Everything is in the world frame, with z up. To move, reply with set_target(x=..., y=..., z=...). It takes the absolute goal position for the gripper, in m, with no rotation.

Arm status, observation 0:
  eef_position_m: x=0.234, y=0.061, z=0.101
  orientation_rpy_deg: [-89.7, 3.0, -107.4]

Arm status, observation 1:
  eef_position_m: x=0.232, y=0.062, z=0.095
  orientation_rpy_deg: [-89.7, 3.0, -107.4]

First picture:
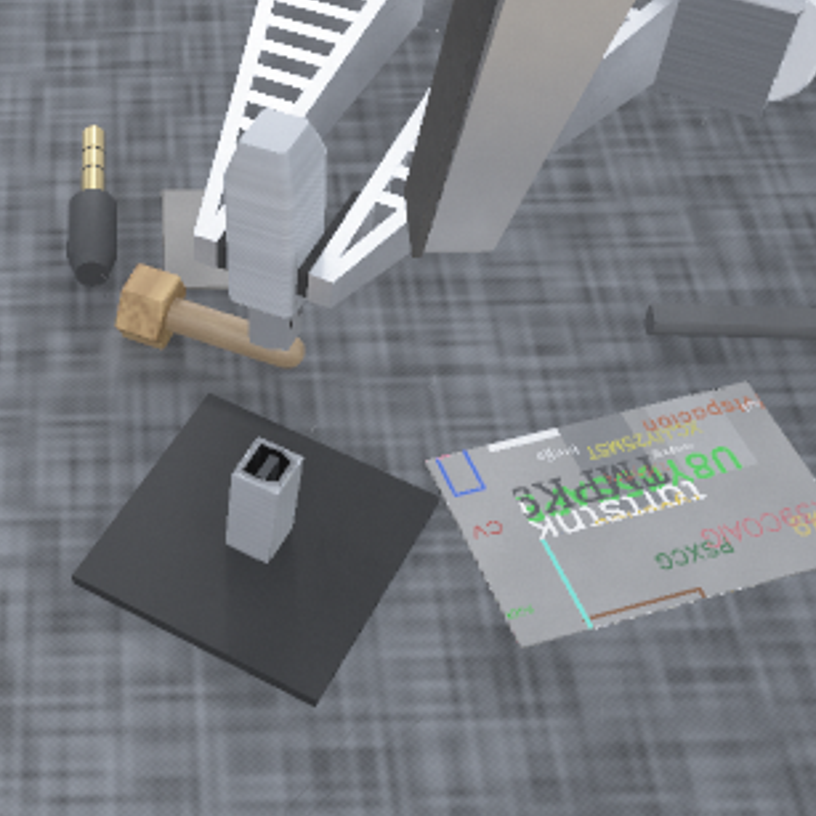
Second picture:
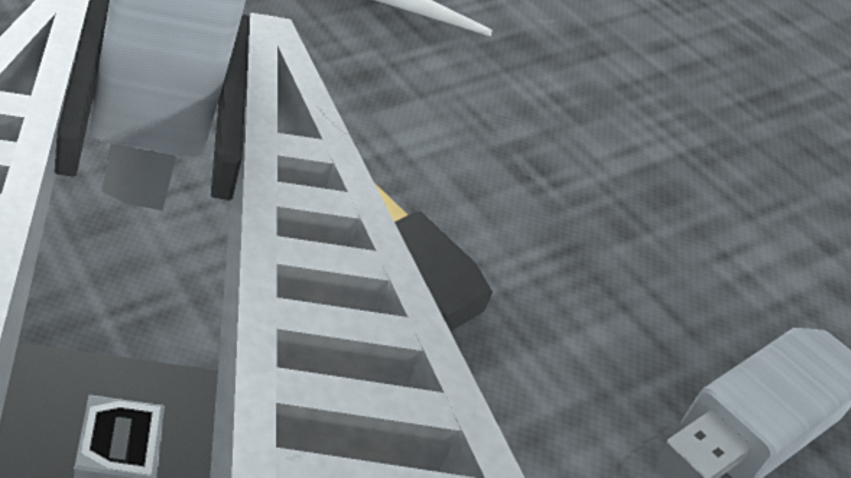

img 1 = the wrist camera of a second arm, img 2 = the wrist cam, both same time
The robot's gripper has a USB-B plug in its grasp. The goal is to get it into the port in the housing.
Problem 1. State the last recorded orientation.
[-89.7, 3.0, -107.4]

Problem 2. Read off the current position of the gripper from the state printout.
x=0.232, y=0.062, z=0.095
